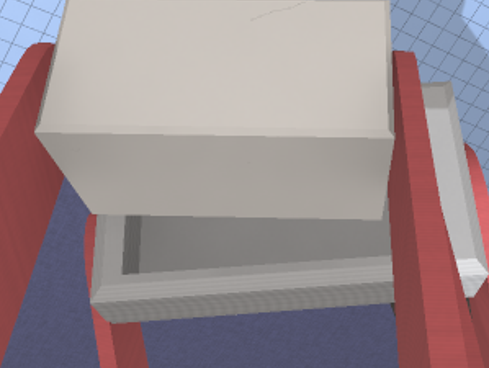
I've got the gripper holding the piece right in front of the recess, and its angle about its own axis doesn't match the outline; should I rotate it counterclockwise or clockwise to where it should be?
Rotate it 6° counterclockwise.
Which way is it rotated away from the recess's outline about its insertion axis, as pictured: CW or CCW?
CW
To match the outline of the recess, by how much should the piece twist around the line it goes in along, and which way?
Anticlockwise, 6°.
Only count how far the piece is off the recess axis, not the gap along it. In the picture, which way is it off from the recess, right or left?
left
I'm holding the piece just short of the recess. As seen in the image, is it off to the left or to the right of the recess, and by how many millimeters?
To the left, 6 mm
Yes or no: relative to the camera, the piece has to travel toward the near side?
Yes
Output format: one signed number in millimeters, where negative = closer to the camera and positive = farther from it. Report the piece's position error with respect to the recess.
2
